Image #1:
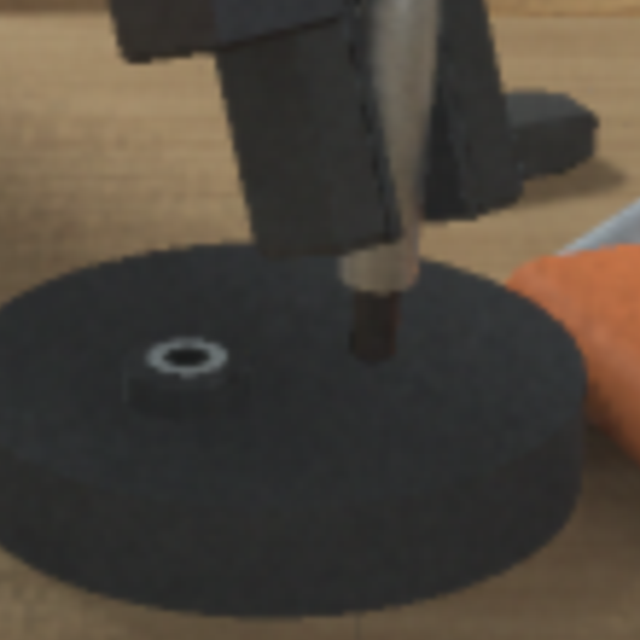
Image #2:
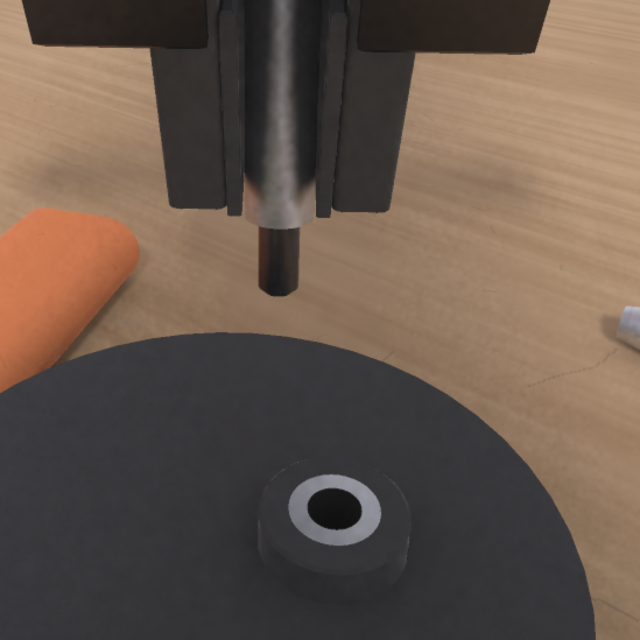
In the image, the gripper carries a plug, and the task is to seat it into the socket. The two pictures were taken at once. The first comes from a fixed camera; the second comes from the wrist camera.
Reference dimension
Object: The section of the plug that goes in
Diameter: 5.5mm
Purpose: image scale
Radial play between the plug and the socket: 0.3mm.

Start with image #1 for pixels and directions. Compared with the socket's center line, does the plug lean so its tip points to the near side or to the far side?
far side
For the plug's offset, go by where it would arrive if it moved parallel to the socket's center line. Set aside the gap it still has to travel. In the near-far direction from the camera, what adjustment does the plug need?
Move it farther from the camera.
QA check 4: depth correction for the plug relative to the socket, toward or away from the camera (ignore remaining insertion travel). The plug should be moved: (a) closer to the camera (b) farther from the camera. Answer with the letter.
b
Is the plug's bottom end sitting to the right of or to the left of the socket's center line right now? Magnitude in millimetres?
right, 22.6 mm
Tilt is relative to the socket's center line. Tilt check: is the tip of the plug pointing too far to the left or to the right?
left
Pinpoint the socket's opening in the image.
(187, 357)
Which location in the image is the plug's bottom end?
(371, 355)
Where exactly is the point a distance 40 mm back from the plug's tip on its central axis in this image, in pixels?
(396, 50)
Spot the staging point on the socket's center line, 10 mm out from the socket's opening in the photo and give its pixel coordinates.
(186, 284)
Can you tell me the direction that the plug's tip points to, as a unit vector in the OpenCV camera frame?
[-0.02, 0.87, 0.50]
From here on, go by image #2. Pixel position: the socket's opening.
(334, 508)
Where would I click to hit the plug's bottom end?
(278, 290)
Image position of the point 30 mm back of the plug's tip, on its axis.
(281, 71)
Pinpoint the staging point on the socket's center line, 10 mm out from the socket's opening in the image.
(339, 438)
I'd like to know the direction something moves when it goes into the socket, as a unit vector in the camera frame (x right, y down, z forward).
[-0.01, 0.89, 0.46]
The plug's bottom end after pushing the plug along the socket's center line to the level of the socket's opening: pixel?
(277, 347)
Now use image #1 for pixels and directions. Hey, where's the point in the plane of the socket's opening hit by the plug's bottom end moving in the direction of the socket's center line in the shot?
(370, 427)
